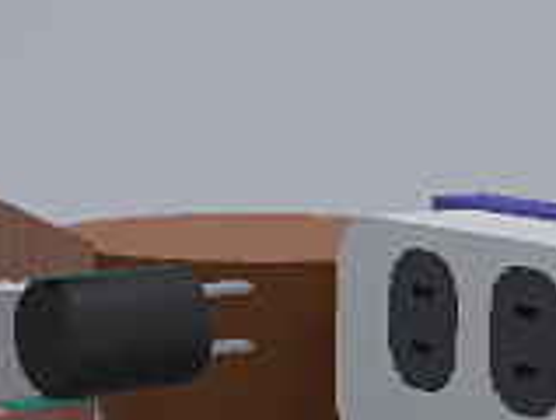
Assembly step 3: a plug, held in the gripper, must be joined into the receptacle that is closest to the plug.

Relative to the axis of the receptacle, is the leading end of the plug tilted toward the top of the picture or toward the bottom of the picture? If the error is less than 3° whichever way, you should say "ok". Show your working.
Leading end at (246, 314)
50 mm back along its center line: (41, 339)
If it were straight, that would be at (41, 331)
The difference has a component of 7.2 px toward the bottom of the picture
At about 4.87 px/mm, that's 7.2 / 4.87 = 1.5 mm
Its back end leans asin(1.5 / 50) = 2° that way, so its leading end points toward the top of the picture
Answer: ok
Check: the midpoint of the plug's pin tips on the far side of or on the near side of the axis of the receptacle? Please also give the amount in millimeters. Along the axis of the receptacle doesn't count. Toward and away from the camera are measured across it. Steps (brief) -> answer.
Leading end at (246, 314), receptacle at (422, 320)
Gap along the axis ≈ 51.0 mm
Pushed straight in, it lands at (438, 298)
Its miss has a component of 18.3 px to the near side
Scale that way ≈ 2.68 px/mm
Offset = 18.3 / 2.68 = 6.8 mm
Answer: near side, 6.8 mm
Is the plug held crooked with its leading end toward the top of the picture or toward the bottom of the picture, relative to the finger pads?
up
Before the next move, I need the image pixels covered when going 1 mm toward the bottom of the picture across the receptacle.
4.4
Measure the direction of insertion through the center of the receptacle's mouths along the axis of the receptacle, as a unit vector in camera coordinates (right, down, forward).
[0.88, -0.07, 0.47]
